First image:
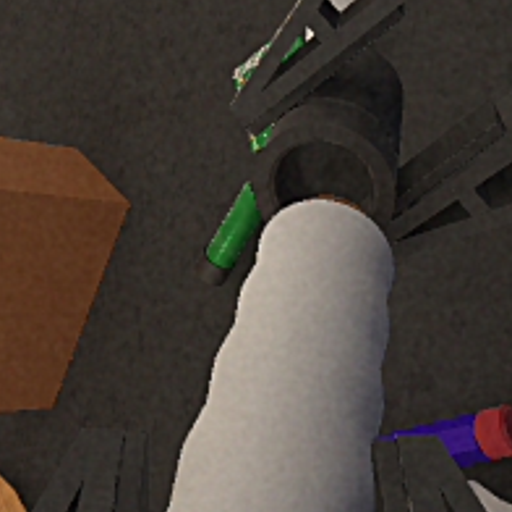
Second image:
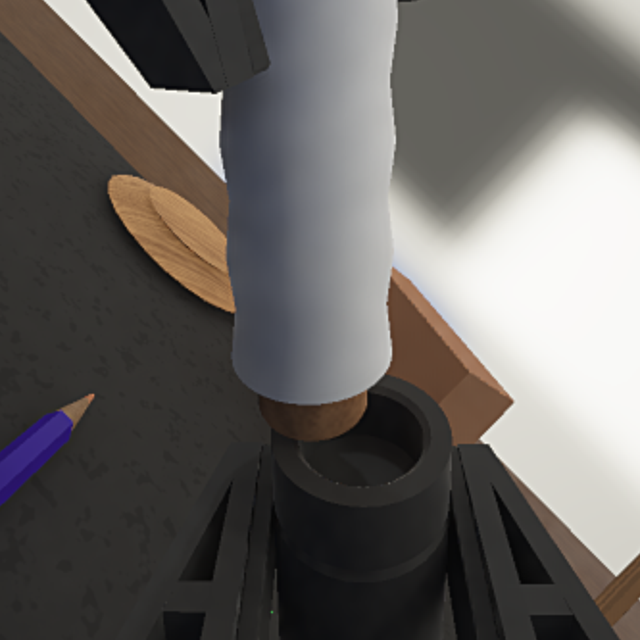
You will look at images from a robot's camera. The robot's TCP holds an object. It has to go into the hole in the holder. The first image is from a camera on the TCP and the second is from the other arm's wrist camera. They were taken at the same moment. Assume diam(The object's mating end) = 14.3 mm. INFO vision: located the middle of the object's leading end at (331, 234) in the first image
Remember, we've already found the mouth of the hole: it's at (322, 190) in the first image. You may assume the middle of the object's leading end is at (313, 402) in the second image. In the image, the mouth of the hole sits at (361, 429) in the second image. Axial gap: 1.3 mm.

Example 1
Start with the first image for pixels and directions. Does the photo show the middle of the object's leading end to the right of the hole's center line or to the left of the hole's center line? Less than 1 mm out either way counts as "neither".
right
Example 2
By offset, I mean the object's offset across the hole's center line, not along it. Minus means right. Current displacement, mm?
-3 mm
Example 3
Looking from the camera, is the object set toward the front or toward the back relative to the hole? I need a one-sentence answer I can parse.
It is set toward the back.
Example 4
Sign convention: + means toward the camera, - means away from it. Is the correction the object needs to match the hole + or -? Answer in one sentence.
The correction is +.
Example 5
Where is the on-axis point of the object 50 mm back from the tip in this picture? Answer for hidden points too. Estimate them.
(275, 485)
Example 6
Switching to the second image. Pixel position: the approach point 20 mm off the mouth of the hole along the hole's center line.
(361, 289)
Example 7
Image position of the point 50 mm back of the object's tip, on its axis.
(305, 20)
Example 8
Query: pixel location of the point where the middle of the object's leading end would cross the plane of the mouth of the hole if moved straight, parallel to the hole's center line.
(313, 410)
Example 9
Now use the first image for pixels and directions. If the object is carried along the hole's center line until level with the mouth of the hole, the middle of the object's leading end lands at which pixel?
(331, 230)
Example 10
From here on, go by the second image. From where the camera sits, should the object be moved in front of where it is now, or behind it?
in front
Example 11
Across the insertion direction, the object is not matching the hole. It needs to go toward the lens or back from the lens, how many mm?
Toward the lens, 3 mm.
